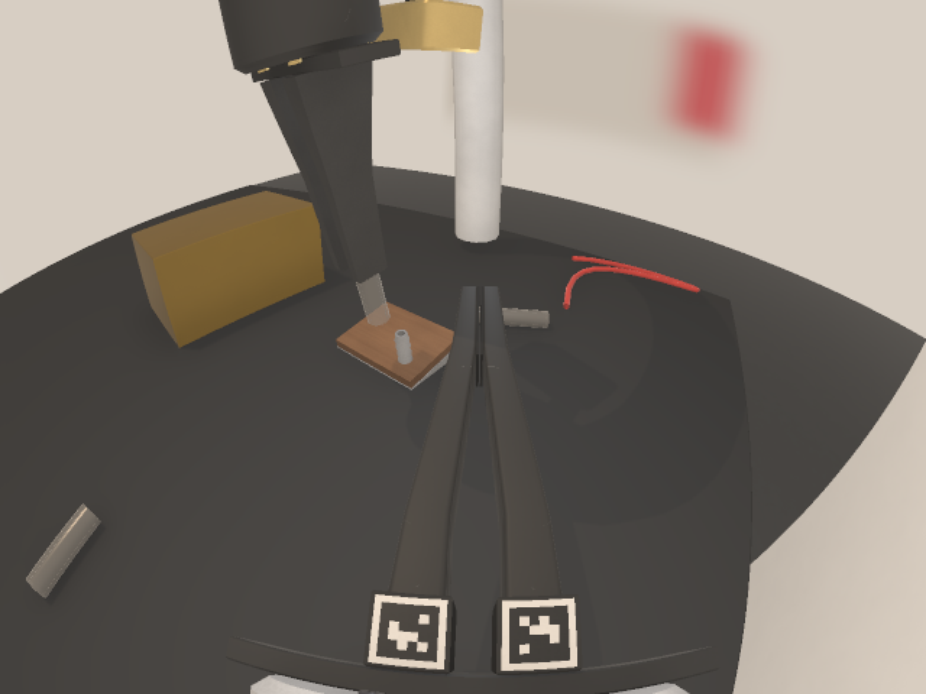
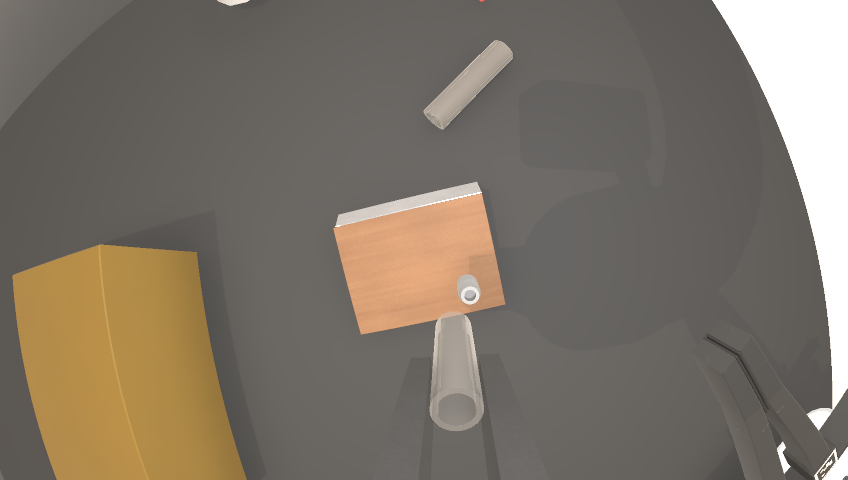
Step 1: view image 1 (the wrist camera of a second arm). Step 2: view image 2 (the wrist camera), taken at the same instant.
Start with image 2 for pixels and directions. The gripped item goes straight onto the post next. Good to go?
No. Swing the gripped item's rear end 4° towards the camera, pivoting on its leading end. Move the gripped item 7.9 mm right and 7.7 mm towards the camera. Then slide it straight on.
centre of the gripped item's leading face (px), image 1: (378, 318)
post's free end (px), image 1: (401, 333)
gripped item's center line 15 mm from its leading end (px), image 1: (372, 297)
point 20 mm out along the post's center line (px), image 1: (396, 305)
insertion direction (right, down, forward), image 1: [0.03, 0.74, 0.68]
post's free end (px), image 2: (470, 295)
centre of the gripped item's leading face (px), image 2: (453, 327)
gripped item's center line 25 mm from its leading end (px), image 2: (454, 358)
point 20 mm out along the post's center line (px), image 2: (473, 309)
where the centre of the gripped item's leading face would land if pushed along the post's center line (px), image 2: (452, 317)
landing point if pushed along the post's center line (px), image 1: (382, 335)
